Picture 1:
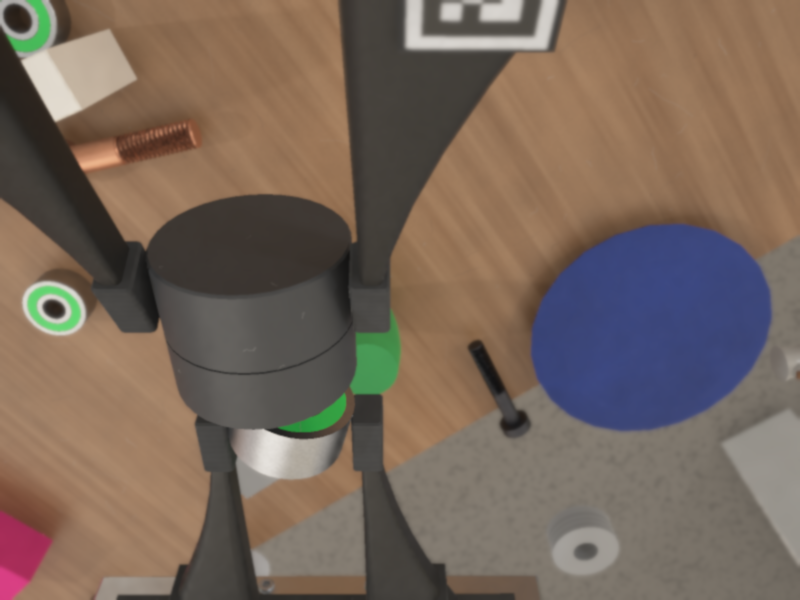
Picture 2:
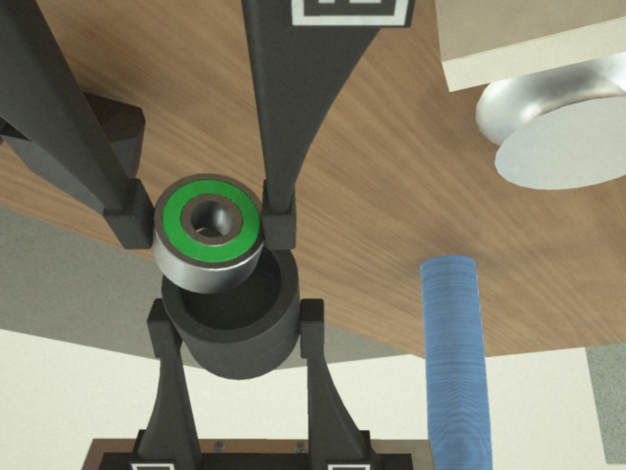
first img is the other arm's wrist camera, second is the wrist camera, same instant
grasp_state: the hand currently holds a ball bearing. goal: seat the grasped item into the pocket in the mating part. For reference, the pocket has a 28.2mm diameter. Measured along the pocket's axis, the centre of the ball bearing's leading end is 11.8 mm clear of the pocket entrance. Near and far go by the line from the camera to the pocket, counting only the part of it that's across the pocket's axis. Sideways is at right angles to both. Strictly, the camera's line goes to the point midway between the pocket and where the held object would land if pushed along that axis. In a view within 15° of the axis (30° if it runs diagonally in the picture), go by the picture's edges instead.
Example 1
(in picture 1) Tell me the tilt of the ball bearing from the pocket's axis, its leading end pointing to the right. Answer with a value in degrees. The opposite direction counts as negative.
+15

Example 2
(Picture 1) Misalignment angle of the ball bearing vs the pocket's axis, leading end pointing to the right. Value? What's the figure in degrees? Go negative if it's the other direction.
+15

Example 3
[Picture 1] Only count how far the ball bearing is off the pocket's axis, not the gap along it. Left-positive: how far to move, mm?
5 mm

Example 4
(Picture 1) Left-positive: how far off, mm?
-5 mm

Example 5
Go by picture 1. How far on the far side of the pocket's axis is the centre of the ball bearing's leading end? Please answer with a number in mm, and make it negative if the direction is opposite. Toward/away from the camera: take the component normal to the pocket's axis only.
+3

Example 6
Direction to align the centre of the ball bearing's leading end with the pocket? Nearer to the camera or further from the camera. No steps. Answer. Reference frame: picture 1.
nearer
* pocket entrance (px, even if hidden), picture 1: x=268, y=366
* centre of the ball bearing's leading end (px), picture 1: x=296, y=394
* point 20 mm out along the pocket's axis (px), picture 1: x=277, y=432
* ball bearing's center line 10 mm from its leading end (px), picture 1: x=288, y=424
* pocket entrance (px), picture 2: x=230, y=279
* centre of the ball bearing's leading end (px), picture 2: x=207, y=245
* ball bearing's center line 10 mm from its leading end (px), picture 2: x=211, y=225
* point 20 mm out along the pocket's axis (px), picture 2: x=218, y=241
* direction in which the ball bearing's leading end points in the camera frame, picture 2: [-0.25, 0.49, 0.84]
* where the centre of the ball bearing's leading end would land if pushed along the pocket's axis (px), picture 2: x=214, y=266
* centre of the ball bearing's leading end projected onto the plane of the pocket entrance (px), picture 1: x=291, y=354
